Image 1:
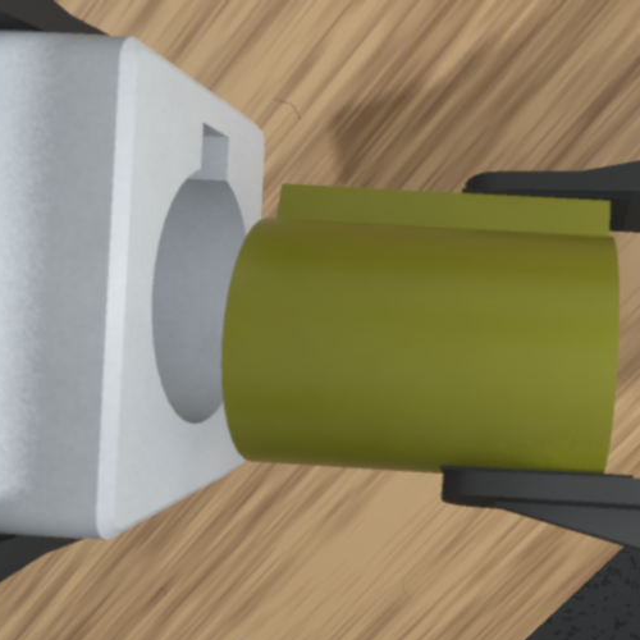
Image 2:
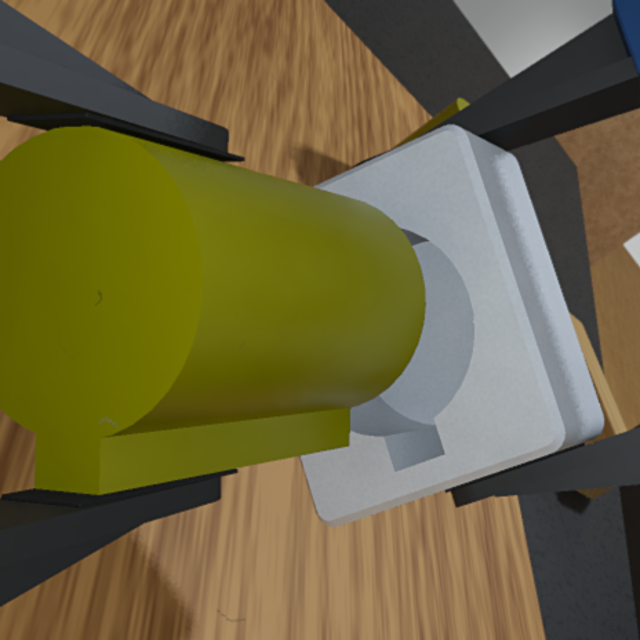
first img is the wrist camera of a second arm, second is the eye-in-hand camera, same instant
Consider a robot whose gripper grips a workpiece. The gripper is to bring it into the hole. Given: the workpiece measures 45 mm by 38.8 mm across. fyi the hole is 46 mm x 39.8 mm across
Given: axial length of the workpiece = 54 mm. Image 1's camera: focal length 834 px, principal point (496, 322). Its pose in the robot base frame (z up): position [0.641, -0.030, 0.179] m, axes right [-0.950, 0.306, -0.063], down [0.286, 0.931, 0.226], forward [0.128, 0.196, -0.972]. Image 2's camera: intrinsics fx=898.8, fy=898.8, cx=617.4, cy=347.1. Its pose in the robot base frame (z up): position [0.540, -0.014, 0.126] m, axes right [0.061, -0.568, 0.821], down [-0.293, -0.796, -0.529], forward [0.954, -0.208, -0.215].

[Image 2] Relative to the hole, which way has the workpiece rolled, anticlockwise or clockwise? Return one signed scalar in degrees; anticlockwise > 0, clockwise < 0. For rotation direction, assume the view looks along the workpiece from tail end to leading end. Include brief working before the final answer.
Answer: Across its leading end, its midline runs from (325, 427) to (332, 178)
Matched to the hole, that would run from (366, 421) to (293, 187)
So it's rolled about 22° clockwise
So: -22
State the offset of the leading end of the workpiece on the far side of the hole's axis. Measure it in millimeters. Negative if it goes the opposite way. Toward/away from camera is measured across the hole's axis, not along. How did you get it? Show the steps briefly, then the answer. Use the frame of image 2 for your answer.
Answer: Image 2: leading end at (329, 303), hole at (377, 331)
Image 1: leading end at (264, 339), hole at (207, 296)
Let g be the gap along the axis, d the offset away from image 2's camera, and s the offset downward in image 2
s ≈ -4.7 mm
In image 2 it looks 8.6 mm out along the axis: 0.51 g + 0.86 d + 0.02 s = 8.6
In image 1 it looks 9.0 mm out along the axis: 0.93 g + 0.33 d + 0.14 s = 9.0
Solving: g = 8.6 mm, d = 5.0 mm
So: 5.0
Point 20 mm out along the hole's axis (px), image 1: (334, 303)
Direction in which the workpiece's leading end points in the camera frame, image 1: [-1.00, -0.06, 0.03]
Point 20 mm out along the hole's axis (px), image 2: (314, 329)
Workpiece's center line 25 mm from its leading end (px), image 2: (234, 296)
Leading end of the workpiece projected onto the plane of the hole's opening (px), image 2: (355, 305)
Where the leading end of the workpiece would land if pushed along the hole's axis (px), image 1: (212, 336)
